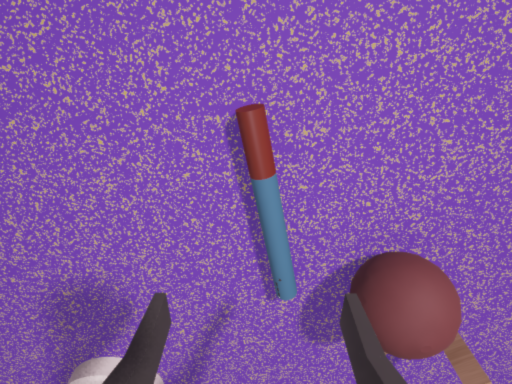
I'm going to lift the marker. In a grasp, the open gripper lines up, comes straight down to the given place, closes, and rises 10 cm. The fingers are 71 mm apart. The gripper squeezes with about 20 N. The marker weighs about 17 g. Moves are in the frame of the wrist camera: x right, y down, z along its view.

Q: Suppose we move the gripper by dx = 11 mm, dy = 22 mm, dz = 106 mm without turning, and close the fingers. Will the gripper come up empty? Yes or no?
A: No

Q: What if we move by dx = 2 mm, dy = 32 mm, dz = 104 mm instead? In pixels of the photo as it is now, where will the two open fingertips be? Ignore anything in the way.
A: (210, 297) and (305, 298)

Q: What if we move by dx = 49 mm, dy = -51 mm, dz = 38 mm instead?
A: (280, 185) and (413, 186)

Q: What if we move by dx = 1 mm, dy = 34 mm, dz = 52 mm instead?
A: (195, 333) and (318, 333)

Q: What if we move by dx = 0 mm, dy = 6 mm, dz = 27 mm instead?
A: (184, 299) and (326, 299)
